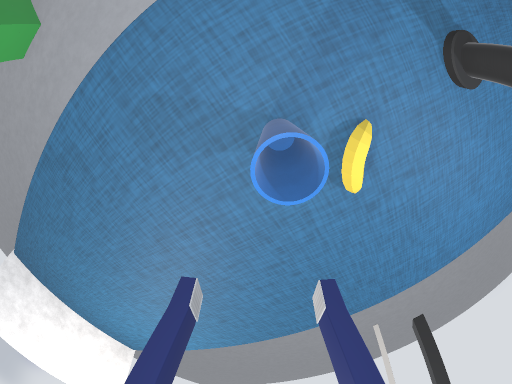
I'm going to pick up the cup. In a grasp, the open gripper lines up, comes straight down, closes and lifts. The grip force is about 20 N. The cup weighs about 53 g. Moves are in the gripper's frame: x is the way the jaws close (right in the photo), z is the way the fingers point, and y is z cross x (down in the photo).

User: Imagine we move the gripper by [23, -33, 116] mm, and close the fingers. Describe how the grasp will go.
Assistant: It's held firmly, and lifts cleanly.

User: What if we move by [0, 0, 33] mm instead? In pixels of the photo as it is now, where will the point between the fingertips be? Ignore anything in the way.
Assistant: [258, 250]

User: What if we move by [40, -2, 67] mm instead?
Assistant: [307, 218]
